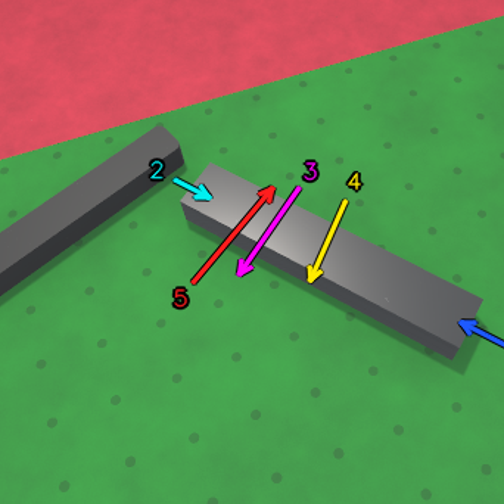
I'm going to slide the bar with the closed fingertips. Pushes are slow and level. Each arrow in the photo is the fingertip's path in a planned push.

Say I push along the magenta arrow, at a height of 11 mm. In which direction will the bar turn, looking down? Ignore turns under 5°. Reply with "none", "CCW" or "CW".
CCW
